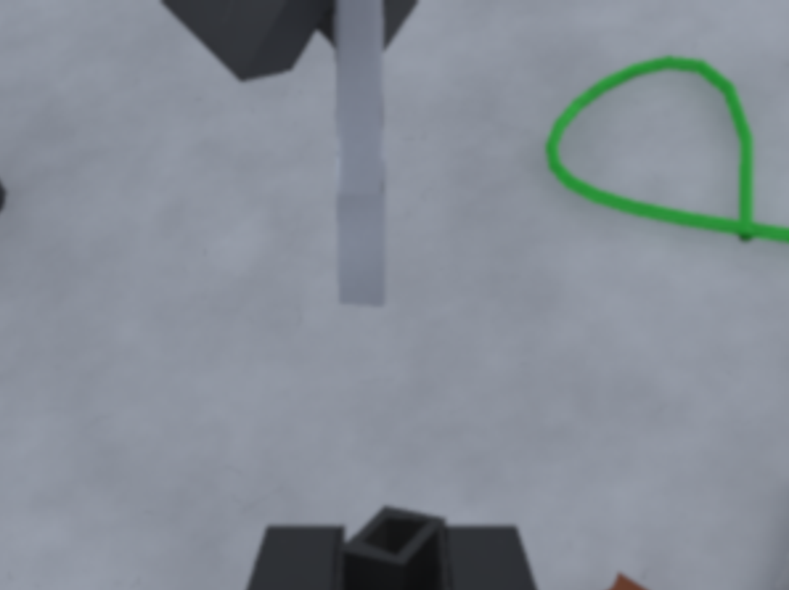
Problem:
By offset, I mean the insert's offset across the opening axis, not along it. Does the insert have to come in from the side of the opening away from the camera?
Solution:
Yes
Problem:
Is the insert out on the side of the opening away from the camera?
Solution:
Yes
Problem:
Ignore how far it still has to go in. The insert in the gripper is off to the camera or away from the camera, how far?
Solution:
Away from the camera, 3 mm.
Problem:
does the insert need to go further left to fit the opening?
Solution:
no
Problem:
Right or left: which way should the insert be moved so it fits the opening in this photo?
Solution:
right
